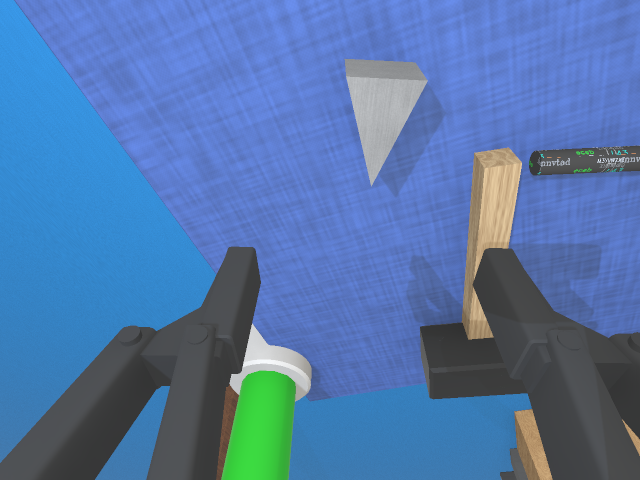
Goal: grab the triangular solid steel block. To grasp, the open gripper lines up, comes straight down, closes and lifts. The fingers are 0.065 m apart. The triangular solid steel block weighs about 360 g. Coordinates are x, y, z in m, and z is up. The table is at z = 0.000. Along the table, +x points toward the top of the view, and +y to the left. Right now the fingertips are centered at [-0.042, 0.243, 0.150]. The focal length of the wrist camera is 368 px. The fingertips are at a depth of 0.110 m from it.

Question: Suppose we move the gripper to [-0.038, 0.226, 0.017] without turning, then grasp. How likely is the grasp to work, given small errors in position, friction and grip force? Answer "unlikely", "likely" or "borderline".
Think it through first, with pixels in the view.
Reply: Open fingertips: [324, 103] and [438, 102]
Their height above the table: 0.017 m
Way in: clear.
The fingers overlap it by 0.020 m from their tips.
Width at the pads: 0.032 m
Once gripped, the pads press on it about 20° from head-on.
Weight: about 360 g
Center of mass: [377, 107], 0.002 m horizontally from the middle of where it's gripped
The pads can hold that.
Answer: likely

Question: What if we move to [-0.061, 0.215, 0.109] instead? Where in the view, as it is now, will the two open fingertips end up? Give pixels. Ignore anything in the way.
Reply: [346, 233] and [504, 233]

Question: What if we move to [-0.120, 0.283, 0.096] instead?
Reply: [217, 300] and [335, 302]

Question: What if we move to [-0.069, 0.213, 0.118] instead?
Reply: [350, 261] and [511, 262]

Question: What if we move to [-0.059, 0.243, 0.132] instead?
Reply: [271, 265] and [450, 267]

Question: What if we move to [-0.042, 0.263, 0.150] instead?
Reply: [194, 264] and [411, 265]

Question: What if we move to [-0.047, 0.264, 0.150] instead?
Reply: [194, 274] and [405, 276]
